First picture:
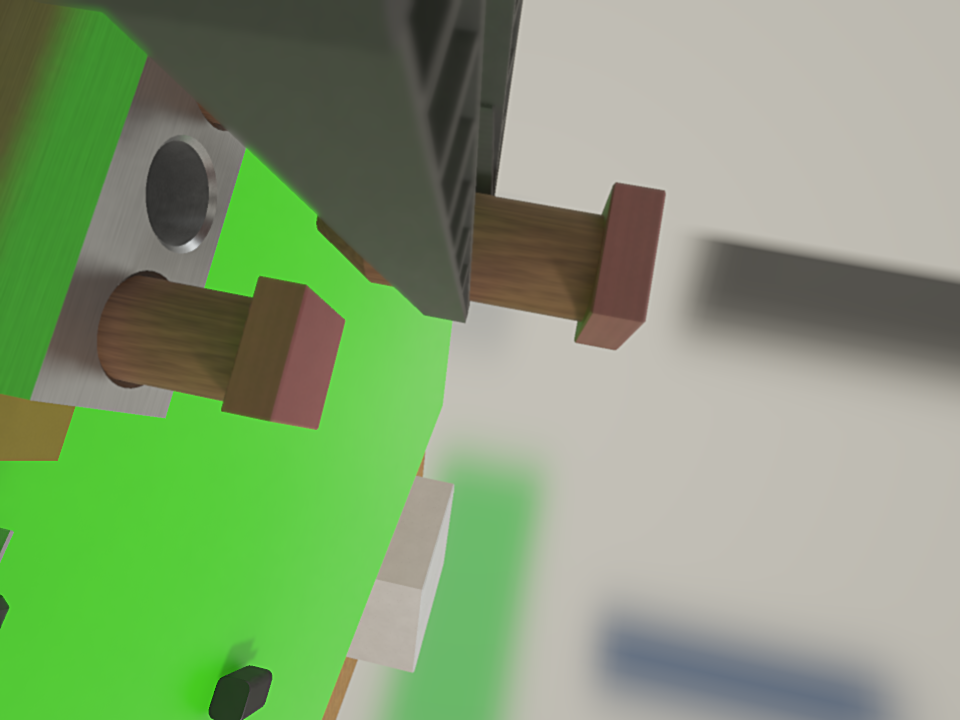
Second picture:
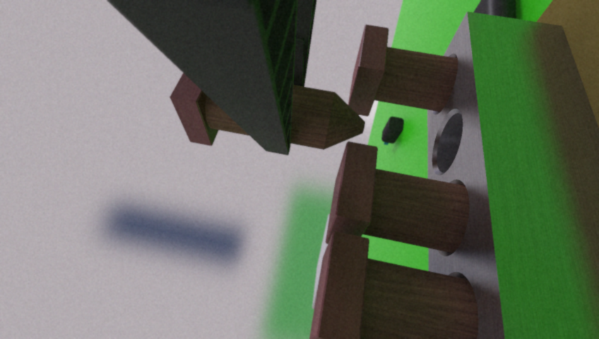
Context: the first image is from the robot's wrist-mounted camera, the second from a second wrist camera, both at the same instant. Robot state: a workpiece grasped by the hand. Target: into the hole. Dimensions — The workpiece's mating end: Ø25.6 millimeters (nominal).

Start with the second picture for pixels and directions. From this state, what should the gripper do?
It's lined up and straight, so push it straight in.
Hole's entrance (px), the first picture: [184, 195]
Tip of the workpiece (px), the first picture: [320, 220]
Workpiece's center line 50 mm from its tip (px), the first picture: [520, 256]
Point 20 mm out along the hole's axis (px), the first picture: [260, 209]
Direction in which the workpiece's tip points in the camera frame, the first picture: [-0.98, -0.19, 0.07]
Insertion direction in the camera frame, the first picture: [-0.98, -0.19, 0.08]
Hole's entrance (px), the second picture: [445, 142]
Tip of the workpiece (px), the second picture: [363, 127]
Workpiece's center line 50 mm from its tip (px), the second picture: [253, 107]
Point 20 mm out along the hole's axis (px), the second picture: [399, 134]
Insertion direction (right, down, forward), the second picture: [0.98, 0.19, -0.07]
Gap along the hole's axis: 35.6 mm
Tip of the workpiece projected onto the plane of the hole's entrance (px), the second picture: [445, 142]
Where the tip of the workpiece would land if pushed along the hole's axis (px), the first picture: [184, 195]

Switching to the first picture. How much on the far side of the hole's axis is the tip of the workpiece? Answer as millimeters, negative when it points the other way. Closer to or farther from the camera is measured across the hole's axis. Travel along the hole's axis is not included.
0.0
